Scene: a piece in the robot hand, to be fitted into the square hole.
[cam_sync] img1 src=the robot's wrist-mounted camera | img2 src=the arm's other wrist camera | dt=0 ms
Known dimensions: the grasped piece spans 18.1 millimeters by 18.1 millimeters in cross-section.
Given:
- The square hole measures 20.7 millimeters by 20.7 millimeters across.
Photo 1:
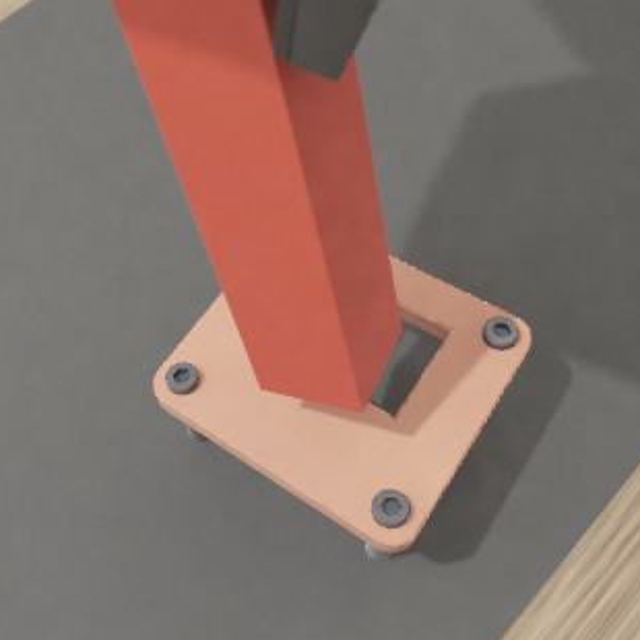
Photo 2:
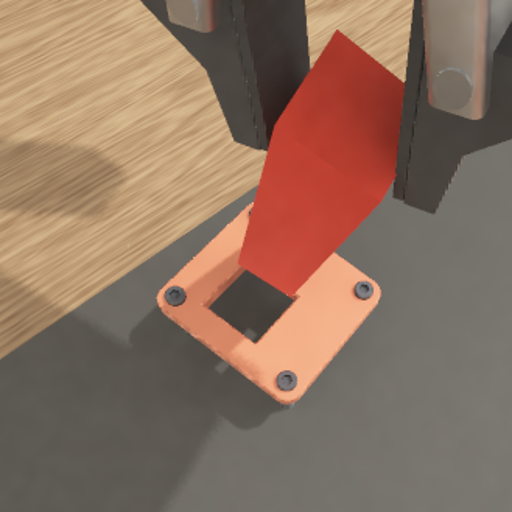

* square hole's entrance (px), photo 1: [373, 344]
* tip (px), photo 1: [331, 360]
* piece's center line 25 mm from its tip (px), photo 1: [300, 246]
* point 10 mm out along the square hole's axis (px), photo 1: [377, 316]
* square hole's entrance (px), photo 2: [251, 300]
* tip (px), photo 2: [279, 255]
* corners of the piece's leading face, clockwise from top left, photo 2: [268, 213], [320, 247], [291, 297], [237, 263]
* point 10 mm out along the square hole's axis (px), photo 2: [248, 284]
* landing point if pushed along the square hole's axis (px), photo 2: [280, 275]
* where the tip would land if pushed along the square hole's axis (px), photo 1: [329, 391]

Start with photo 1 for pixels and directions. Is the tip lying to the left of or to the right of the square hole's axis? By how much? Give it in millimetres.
6.9 mm left

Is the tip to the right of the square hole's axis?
no

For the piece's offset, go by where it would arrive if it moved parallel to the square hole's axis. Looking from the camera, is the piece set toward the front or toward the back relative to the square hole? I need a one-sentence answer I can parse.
It is set toward the front.

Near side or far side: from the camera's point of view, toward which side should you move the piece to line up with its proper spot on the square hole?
Far side

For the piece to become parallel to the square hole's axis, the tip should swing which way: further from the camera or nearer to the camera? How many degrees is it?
13° further

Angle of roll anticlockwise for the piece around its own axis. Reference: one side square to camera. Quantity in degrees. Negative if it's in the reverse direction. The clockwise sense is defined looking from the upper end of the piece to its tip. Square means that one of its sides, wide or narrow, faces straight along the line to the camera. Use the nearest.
-34

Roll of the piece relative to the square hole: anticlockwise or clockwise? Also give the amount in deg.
10° anticlockwise

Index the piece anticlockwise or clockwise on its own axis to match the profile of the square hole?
clockwise

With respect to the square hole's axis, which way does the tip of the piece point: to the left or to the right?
right
